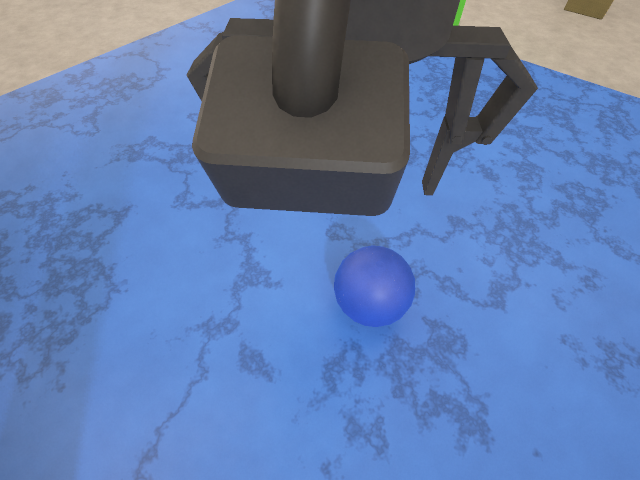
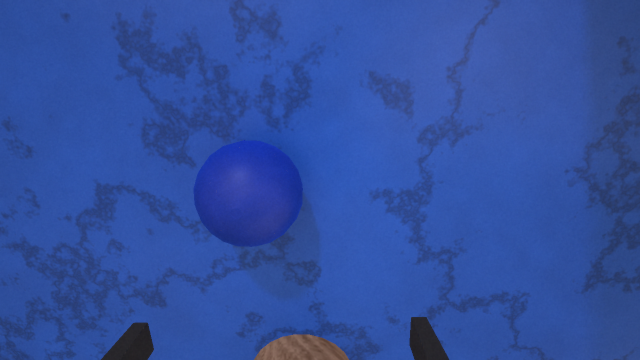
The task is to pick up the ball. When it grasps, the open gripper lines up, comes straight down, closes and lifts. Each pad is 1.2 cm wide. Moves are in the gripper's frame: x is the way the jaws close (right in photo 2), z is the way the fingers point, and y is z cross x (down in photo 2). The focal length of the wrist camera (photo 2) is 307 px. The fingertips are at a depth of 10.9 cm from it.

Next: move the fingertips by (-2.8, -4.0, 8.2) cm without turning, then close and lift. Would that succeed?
Yes.

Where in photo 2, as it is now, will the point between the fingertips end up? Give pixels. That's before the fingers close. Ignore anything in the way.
(244, 169)

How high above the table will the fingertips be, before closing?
2.3 cm
